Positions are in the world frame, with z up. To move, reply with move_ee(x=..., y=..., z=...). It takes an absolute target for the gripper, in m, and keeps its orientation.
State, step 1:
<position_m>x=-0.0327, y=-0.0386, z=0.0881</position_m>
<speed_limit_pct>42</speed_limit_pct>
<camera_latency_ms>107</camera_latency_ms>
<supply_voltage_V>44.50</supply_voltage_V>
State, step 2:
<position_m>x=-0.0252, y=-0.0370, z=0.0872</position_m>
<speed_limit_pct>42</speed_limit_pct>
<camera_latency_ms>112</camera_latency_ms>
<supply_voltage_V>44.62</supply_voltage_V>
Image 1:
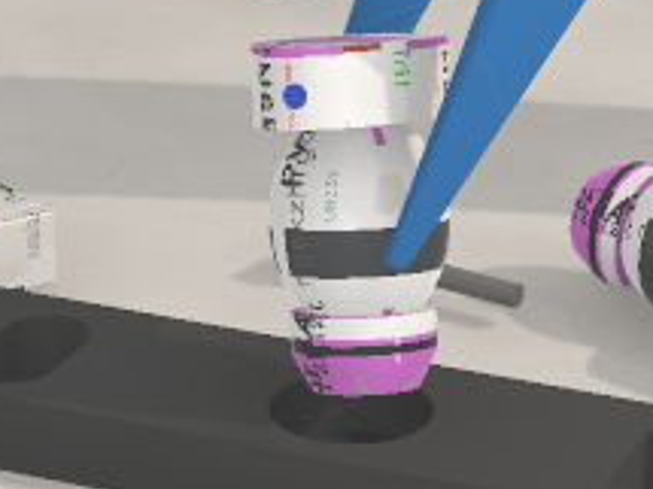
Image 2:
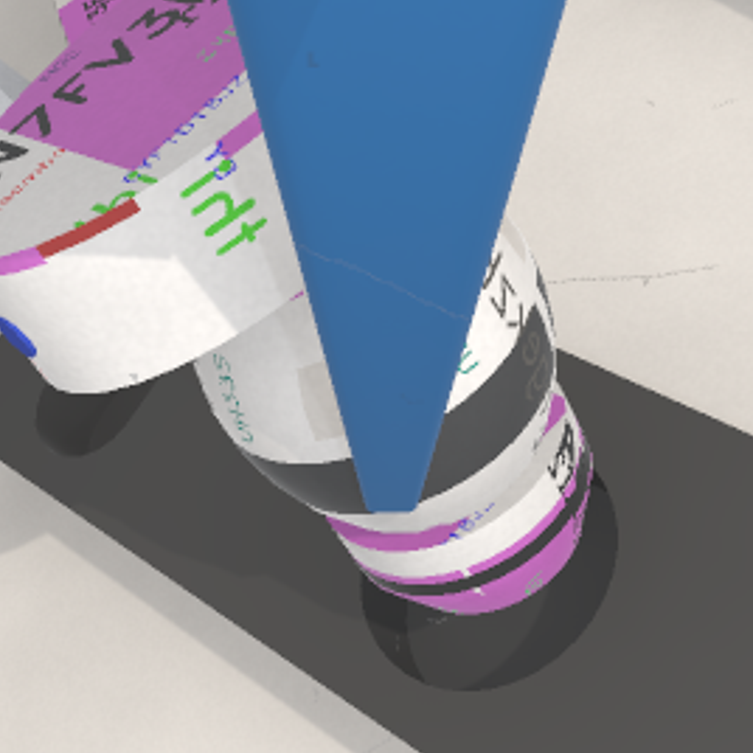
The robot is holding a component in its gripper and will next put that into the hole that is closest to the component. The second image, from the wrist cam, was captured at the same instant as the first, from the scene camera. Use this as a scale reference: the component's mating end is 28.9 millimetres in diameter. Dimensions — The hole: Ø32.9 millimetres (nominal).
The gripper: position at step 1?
x=-0.0327, y=-0.0386, z=0.0881

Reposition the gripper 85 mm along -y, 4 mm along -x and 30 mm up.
move_ee(x=-0.0292, y=-0.1220, z=0.1172)
